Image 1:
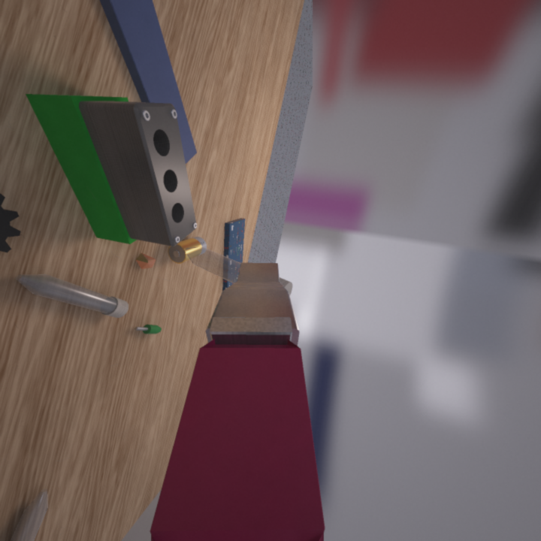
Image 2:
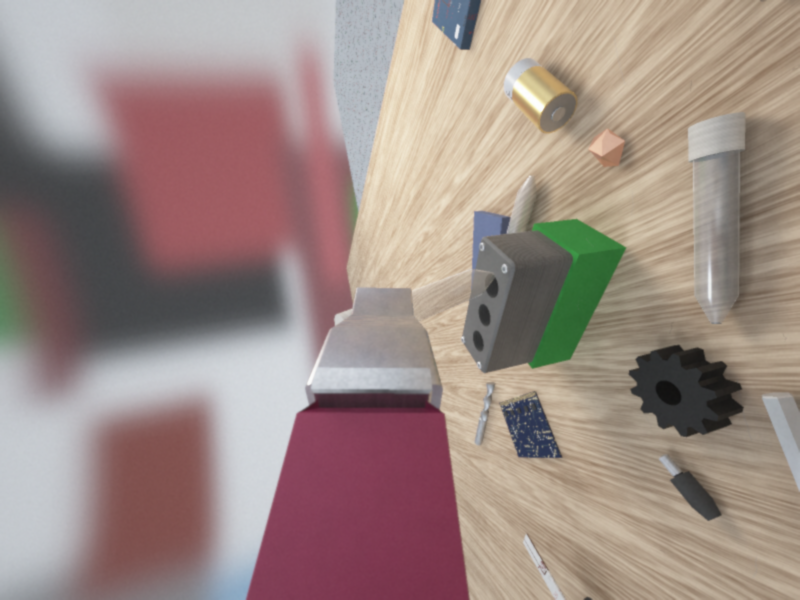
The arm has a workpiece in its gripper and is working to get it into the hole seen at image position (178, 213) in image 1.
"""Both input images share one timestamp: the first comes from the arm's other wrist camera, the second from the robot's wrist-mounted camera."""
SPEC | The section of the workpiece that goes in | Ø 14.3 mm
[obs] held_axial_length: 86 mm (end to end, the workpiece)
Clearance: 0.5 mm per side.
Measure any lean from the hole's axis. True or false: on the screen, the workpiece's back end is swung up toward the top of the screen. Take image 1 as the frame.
False

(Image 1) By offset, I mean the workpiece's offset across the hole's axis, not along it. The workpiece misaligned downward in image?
Yes

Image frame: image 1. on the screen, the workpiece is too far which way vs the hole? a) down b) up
a

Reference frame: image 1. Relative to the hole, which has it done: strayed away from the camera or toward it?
toward

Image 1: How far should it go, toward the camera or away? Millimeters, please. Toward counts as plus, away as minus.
-3.7 mm

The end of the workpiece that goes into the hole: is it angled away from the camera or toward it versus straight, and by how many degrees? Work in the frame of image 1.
Away from the camera, 14.0°

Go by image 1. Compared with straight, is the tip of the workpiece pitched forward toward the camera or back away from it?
The tip is pitched back away from the camera.

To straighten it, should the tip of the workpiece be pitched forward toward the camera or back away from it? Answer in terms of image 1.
The tip should be pitched forward toward the camera.
